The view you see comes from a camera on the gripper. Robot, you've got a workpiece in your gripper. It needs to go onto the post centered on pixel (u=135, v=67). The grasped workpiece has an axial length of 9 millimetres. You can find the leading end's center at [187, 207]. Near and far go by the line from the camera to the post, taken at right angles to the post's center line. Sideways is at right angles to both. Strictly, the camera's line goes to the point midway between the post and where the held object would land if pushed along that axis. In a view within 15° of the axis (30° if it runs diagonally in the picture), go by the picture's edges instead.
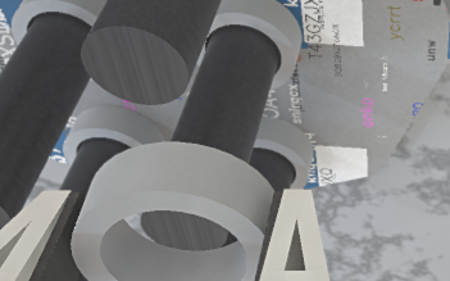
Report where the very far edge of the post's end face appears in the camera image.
[124, 100]
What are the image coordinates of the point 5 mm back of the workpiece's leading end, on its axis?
[180, 236]
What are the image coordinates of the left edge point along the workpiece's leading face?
[92, 180]
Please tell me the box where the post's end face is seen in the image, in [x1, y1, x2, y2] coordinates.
[81, 26, 189, 105]
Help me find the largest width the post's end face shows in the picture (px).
113
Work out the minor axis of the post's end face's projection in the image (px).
72
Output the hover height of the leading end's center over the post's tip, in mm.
26.2
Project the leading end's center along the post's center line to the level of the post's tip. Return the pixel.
[233, 75]
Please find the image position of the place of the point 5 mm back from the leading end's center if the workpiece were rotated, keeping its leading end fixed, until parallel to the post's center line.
[177, 238]
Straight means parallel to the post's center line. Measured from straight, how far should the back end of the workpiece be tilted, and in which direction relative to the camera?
6°, away from the camera
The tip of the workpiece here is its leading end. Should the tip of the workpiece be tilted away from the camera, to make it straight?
No
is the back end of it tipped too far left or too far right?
right
